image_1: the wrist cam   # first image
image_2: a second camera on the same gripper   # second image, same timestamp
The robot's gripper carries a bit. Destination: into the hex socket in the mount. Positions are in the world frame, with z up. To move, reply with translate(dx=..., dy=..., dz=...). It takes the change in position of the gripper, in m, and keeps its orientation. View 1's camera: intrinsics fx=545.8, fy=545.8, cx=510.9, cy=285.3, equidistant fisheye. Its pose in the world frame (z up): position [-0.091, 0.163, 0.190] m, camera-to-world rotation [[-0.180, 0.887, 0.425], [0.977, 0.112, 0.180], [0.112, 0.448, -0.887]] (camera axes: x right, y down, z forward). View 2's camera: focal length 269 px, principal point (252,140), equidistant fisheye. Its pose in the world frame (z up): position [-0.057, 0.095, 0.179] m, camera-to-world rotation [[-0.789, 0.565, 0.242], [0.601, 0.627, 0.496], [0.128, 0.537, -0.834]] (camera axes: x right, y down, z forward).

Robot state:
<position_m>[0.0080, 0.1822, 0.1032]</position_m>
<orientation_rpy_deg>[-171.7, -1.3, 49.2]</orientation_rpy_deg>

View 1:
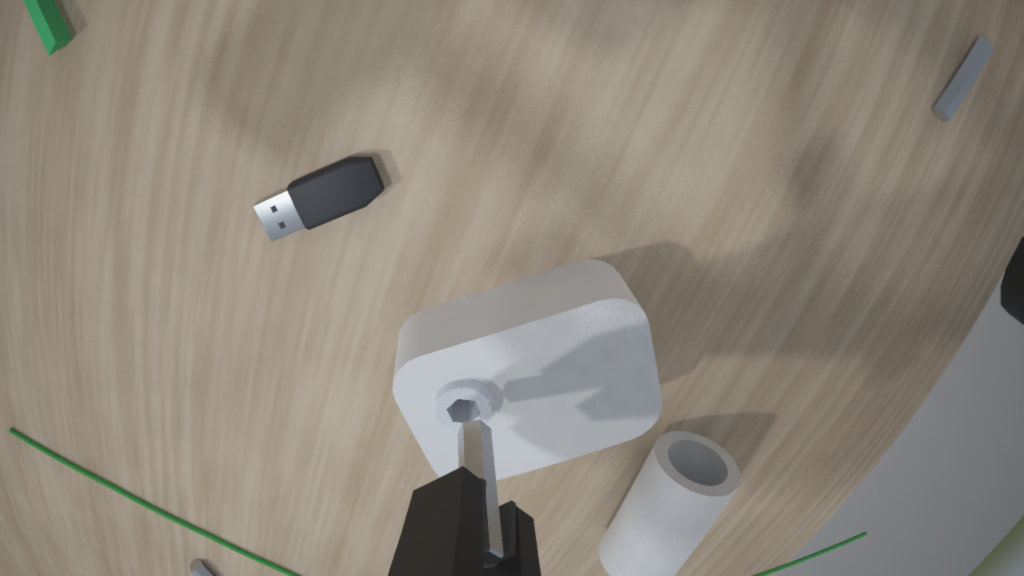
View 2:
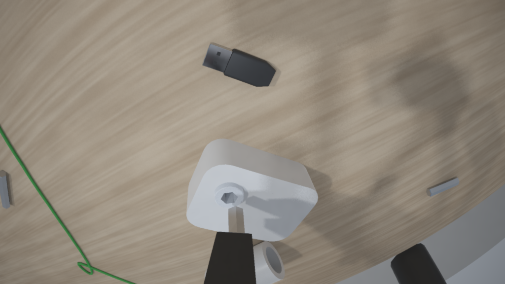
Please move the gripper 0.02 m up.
translate(dx=0.0000, dy=0.0000, dz=0.0200)

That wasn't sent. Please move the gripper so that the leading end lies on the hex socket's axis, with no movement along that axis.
translate(dx=0.0017, dy=-0.0022, dz=0.0000)
